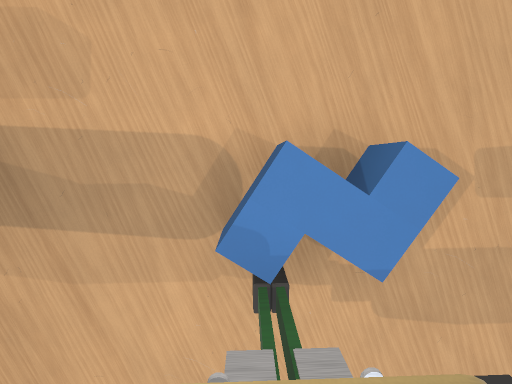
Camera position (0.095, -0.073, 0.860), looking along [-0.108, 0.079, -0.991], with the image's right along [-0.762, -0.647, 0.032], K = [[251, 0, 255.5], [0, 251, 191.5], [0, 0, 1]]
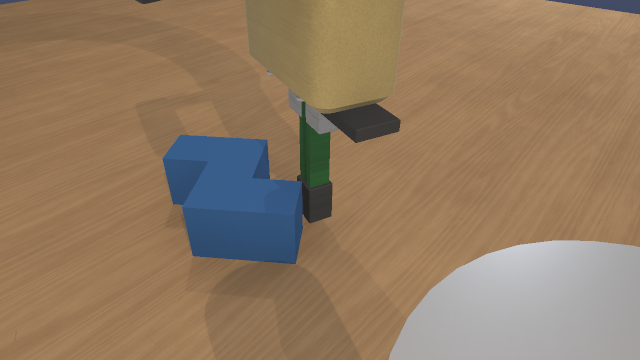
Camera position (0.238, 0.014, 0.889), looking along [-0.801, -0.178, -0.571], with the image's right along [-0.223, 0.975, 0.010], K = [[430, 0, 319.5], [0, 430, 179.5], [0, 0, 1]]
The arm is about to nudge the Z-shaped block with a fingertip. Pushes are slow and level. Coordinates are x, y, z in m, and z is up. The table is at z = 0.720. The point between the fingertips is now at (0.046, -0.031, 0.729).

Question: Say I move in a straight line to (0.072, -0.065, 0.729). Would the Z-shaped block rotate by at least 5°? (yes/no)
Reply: yes

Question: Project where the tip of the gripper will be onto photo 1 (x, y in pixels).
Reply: (271, 199)
